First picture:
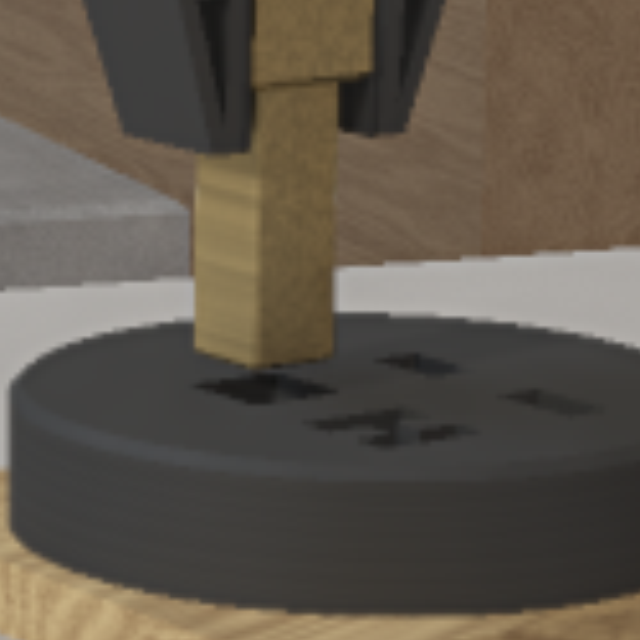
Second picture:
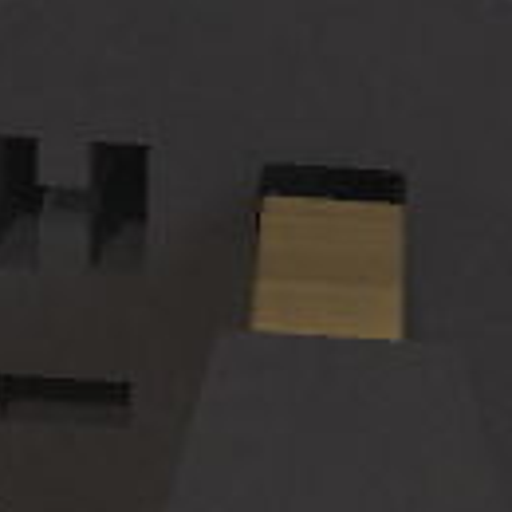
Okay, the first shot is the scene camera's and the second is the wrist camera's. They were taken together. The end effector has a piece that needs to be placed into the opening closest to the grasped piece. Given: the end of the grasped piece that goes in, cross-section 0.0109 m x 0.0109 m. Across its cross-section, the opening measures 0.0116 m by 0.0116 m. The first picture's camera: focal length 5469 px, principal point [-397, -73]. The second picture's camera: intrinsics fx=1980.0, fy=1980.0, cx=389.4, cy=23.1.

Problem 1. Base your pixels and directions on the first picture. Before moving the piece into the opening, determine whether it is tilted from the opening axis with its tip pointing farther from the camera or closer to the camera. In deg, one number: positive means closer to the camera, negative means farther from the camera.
0
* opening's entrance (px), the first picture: [265, 388]
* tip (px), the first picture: [263, 357]
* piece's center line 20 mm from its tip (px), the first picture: [266, 169]
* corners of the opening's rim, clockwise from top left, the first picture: [188, 384], [275, 371], [343, 392], [255, 405]
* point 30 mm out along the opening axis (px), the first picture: [268, 107]
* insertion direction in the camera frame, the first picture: [0.01, 0.99, 0.14]
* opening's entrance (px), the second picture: [329, 224]
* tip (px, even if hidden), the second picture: [328, 249]
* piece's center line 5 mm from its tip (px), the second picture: [326, 291]
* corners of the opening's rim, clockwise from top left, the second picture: [260, 161], [408, 172], [395, 285], [253, 275]
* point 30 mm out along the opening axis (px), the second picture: [317, 506]
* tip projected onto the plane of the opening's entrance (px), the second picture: [329, 221]
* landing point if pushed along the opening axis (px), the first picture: [263, 388]
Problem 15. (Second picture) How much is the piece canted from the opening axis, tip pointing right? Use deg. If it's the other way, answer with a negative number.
0
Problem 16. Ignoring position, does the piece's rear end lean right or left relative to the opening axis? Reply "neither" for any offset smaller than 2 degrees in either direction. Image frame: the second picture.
neither
